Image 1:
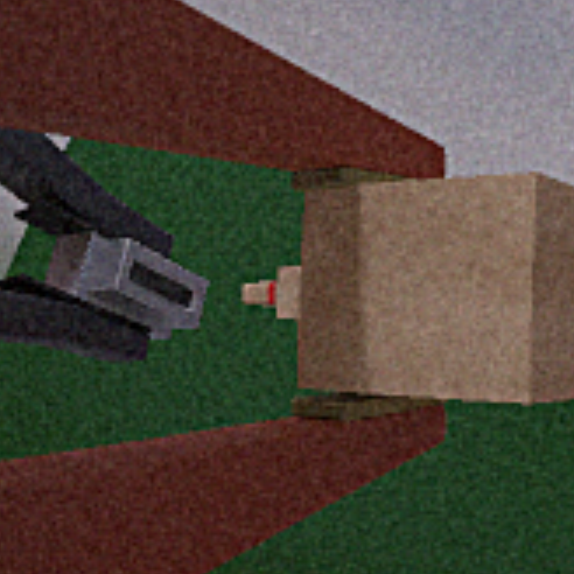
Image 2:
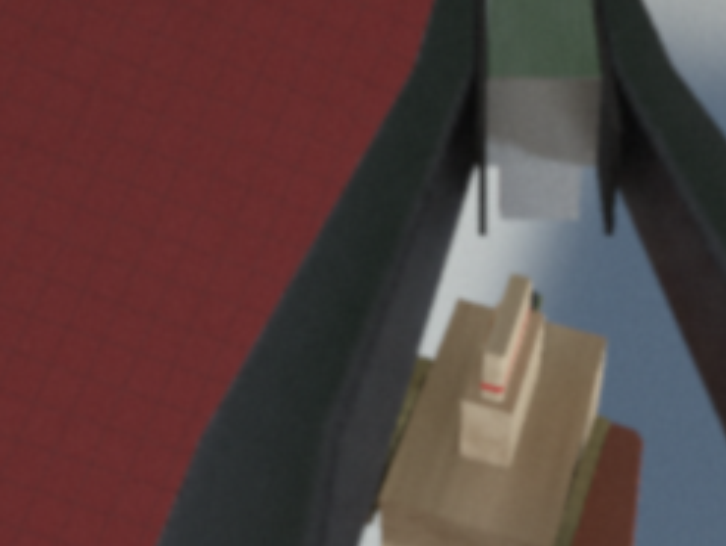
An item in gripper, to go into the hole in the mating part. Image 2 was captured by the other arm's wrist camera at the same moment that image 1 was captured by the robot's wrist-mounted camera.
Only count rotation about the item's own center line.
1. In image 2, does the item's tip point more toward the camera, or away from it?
Toward
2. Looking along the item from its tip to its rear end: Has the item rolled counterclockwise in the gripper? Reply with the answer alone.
Yes
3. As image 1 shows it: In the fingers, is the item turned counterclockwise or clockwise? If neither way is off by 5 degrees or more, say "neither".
neither
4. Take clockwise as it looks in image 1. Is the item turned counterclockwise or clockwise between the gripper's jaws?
Clockwise
